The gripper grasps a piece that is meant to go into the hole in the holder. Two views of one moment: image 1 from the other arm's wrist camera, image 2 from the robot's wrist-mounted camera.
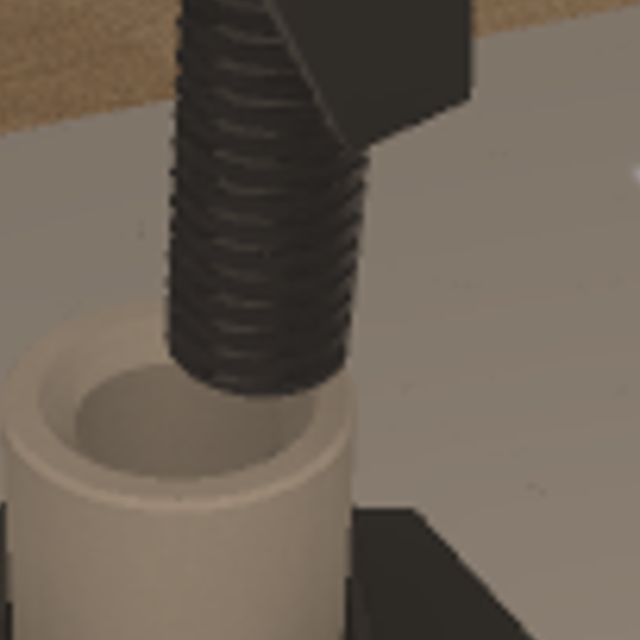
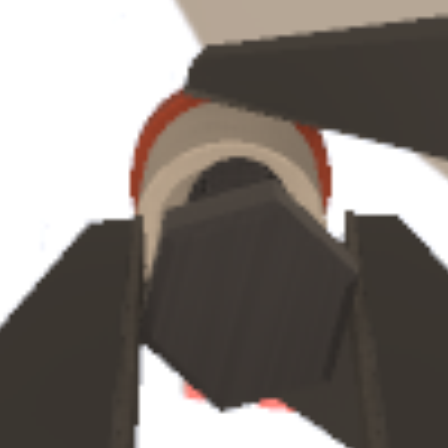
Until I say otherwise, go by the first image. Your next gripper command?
Tilt the piece's tail end 2° to the left, pivoting on its tip. Move the piece 0.004 m to the left. Then push it straight in.
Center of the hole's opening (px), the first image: (178, 393)
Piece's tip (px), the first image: (257, 346)
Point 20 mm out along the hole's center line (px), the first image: (178, 52)
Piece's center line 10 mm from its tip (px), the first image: (269, 182)
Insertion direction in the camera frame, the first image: [0.00, 0.78, 0.62]
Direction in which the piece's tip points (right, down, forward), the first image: [-0.04, 0.77, 0.63]
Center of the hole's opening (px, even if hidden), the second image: (230, 236)
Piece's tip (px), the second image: (237, 204)
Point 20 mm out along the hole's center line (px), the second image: (230, 308)
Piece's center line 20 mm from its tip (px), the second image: (244, 267)
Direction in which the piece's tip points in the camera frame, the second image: [0.00, -0.27, 0.96]
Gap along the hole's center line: 0.003 m
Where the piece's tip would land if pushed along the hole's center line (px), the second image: (237, 196)
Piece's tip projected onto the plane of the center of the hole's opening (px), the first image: (256, 390)

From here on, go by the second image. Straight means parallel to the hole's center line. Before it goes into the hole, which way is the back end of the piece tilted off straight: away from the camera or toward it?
The back end is tilted 2° toward the camera.
